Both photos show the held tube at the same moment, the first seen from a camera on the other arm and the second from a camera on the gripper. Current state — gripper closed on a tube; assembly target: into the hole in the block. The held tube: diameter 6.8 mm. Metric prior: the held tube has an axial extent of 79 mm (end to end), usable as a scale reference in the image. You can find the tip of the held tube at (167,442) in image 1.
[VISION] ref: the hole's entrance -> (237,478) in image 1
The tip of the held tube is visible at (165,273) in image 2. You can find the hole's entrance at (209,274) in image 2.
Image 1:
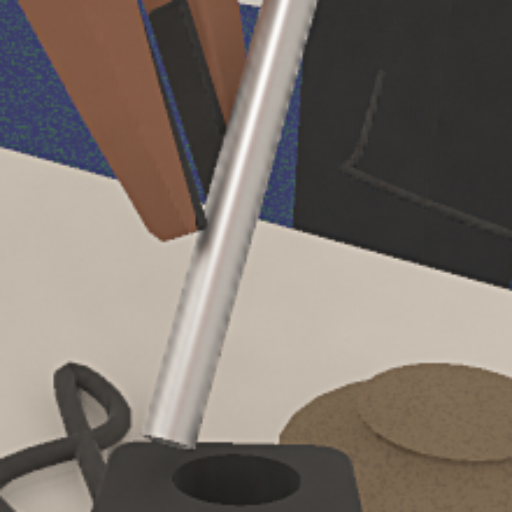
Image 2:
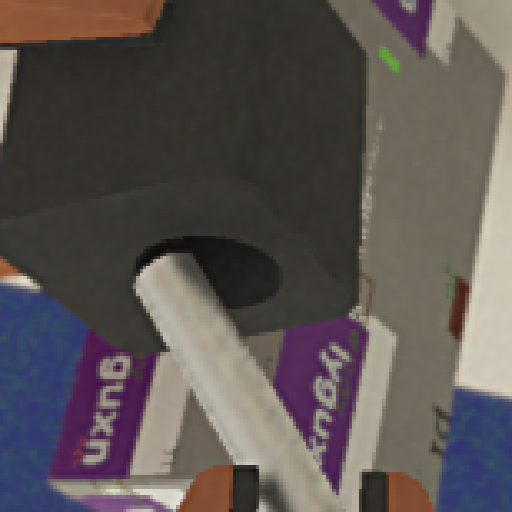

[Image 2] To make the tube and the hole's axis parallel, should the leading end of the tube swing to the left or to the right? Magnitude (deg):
31° right
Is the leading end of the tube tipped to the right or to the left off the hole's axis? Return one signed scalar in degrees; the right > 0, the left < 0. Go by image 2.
-31
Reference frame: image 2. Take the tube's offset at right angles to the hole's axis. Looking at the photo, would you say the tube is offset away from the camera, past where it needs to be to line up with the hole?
No
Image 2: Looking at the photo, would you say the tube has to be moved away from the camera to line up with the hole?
Yes
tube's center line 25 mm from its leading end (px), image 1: (220,252)
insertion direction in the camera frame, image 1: [-0.03, 0.93, 0.37]
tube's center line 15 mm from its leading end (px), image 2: (232,389)
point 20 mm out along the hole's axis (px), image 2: (194,444)
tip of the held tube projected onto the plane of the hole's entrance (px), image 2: (169,235)
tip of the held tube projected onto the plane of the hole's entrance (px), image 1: (167,476)
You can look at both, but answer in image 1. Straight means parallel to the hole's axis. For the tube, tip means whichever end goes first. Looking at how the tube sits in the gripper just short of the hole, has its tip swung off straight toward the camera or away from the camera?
Its tip has swung 28° toward the camera.
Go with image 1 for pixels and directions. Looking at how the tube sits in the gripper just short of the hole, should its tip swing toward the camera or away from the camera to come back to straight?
Its tip should swing 28° away from the camera.
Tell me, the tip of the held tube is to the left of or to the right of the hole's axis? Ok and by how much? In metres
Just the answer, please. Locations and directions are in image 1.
0.0086 m left
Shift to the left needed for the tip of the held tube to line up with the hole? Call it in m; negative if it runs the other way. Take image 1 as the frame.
-0.0086
